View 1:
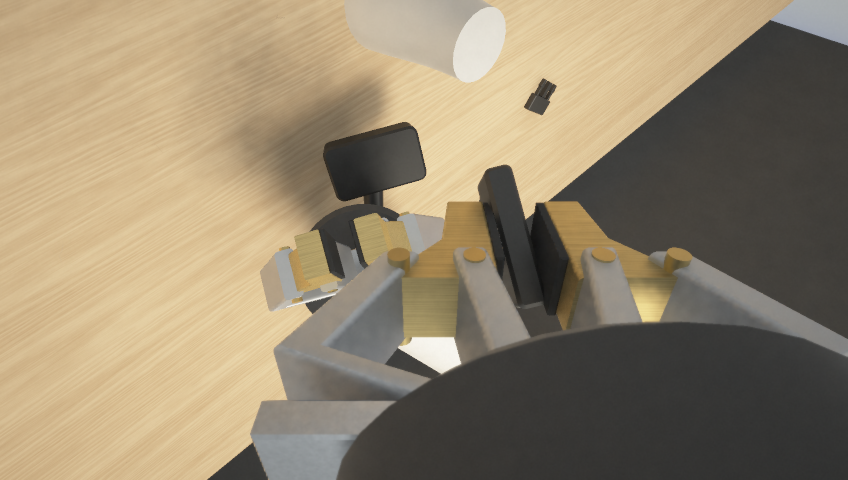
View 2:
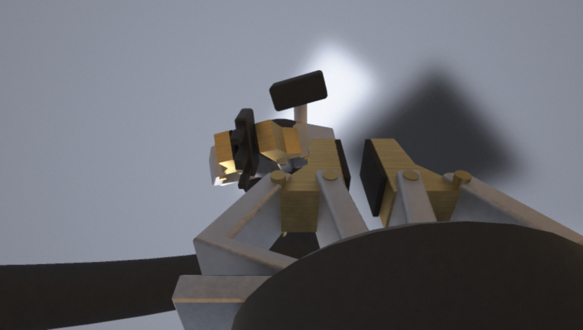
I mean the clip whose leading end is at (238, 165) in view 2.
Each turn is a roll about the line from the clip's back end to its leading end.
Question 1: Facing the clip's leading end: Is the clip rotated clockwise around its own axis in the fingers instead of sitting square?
yes

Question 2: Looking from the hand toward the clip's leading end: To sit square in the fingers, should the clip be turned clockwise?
yes
